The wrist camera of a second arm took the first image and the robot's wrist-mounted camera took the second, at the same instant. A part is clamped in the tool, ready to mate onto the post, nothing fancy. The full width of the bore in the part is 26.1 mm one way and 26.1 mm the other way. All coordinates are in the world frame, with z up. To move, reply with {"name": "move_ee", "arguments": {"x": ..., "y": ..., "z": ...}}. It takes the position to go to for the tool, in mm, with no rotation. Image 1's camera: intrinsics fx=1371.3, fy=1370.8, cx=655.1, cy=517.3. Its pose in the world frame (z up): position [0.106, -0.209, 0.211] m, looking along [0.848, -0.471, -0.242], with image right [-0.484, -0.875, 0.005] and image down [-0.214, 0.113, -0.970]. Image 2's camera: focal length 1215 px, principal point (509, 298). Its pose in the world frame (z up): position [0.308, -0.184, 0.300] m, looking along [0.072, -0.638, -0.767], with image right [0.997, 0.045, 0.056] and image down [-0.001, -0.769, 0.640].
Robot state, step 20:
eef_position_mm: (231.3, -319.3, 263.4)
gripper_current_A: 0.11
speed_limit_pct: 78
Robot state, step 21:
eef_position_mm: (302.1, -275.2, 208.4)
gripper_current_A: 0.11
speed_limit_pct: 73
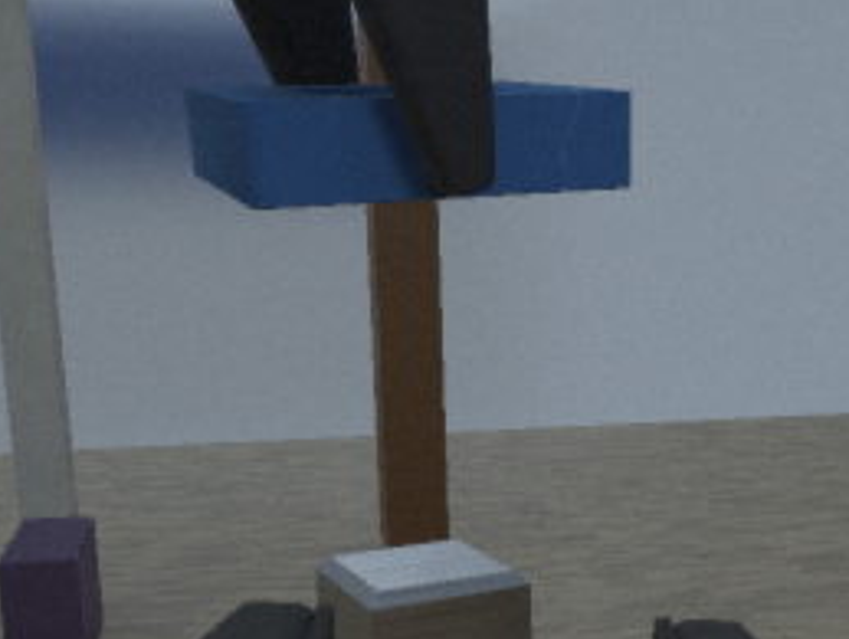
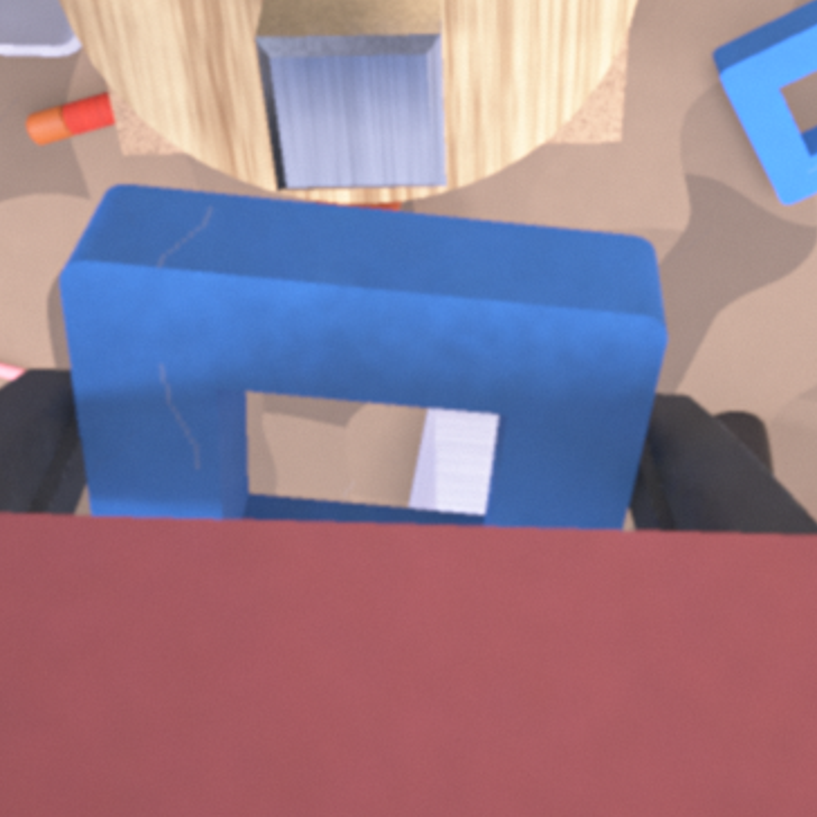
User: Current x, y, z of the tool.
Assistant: (302.1, -275.2, 208.4)
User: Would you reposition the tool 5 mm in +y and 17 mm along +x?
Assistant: {"name": "move_ee", "arguments": {"x": 319.1, "y": -270.2, "z": 208.4}}
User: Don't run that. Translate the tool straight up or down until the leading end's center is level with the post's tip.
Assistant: {"name": "move_ee", "arguments": {"x": 302.1, "y": -275.2, "z": 151.8}}
